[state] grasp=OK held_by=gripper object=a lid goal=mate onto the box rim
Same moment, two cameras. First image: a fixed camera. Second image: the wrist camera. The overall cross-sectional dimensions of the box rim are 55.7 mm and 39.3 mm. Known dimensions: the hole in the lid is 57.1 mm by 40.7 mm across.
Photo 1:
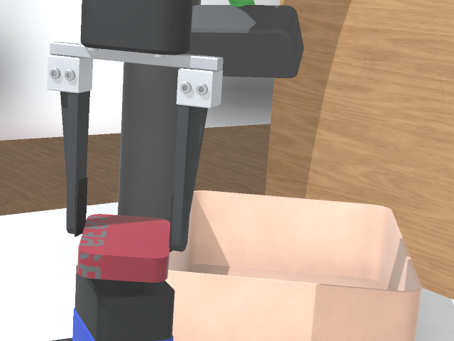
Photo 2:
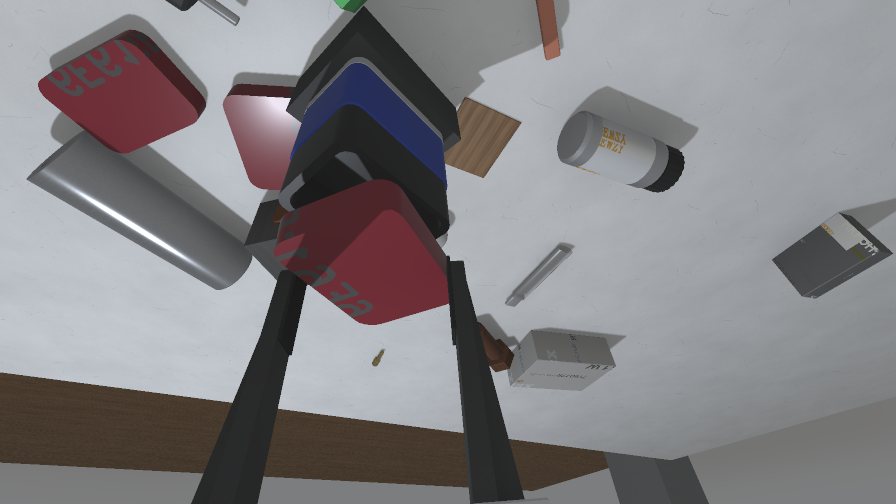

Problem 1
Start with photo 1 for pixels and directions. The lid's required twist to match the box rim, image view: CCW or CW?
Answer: CCW

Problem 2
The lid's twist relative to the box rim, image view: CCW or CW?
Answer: CW

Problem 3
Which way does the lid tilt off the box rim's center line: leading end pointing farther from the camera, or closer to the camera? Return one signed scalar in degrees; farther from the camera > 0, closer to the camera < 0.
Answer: 3.6

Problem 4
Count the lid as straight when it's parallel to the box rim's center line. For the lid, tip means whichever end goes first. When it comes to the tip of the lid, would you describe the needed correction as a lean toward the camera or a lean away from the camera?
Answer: Toward

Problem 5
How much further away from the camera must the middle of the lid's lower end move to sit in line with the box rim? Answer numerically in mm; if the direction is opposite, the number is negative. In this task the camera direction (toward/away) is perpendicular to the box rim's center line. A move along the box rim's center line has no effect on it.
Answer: 6.5

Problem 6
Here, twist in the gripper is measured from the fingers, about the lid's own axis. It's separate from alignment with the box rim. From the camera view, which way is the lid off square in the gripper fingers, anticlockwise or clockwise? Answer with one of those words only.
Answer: anticlockwise

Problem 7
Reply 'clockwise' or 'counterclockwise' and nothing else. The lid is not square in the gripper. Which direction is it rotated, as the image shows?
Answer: counterclockwise

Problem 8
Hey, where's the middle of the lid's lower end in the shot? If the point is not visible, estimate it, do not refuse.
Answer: (125, 258)

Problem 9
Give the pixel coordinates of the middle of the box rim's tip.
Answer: (124, 278)

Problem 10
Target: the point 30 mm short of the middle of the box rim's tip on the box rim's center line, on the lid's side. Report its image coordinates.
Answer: (126, 221)

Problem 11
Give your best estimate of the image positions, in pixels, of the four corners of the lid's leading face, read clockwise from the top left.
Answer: (87, 235), (168, 240), (167, 283), (75, 278)

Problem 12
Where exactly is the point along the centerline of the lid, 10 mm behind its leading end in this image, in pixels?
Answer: (126, 239)

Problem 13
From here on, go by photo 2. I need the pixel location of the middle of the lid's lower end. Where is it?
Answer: (376, 249)

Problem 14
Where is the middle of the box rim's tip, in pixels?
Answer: (368, 214)

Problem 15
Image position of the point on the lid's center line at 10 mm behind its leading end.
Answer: (375, 272)

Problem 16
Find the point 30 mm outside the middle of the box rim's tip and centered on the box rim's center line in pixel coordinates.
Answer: (362, 277)

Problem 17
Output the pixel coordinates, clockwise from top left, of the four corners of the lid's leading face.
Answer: (269, 218), (390, 171), (458, 274), (366, 302)

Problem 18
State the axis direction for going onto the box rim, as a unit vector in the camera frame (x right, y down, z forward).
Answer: [-0.07, -0.75, 0.66]

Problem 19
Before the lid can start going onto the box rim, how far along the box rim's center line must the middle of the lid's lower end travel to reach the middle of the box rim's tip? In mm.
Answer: 12.8 mm

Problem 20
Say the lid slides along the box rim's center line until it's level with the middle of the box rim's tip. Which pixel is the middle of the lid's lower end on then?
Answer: (377, 225)

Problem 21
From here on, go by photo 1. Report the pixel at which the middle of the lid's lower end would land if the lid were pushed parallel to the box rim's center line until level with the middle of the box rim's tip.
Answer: (123, 282)

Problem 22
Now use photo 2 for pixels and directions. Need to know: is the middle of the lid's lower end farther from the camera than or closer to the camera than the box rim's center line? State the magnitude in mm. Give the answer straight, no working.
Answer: 5.3 mm farther

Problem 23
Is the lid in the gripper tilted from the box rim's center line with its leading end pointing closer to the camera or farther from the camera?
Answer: Closer

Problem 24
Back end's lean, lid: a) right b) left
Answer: a

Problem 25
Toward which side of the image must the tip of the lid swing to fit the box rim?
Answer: Right
